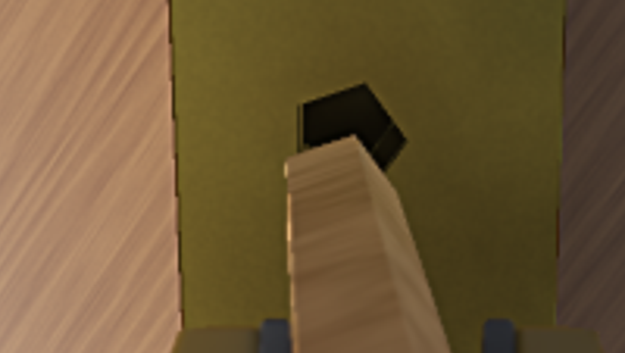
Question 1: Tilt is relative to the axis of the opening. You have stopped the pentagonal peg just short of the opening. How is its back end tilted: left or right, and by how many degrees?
Right, 3°

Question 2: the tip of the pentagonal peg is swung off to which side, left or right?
left

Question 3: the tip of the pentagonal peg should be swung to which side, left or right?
right

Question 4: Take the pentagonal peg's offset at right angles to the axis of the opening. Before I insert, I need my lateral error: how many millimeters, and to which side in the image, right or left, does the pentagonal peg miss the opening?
0.9 mm, left
